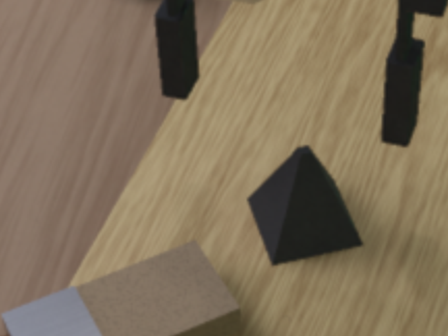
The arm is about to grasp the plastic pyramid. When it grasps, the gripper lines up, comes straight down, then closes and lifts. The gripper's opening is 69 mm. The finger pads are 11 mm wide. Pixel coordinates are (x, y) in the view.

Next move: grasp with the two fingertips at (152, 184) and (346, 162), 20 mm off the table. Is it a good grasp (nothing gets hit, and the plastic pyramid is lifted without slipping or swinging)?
Yes
